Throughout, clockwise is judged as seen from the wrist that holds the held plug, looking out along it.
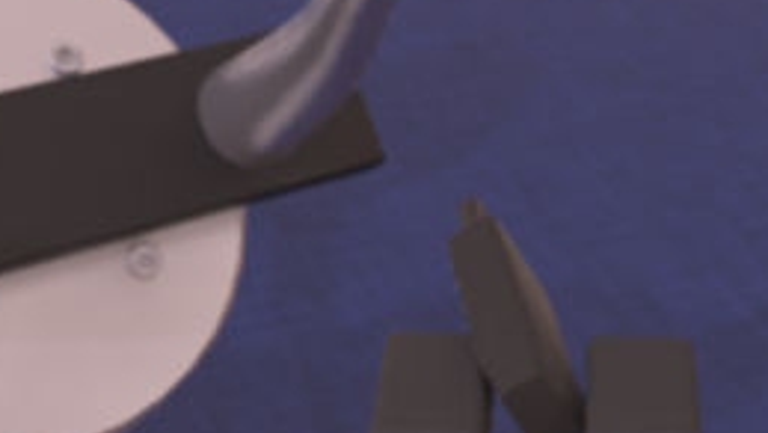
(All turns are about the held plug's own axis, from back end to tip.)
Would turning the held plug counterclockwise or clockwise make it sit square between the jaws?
clockwise
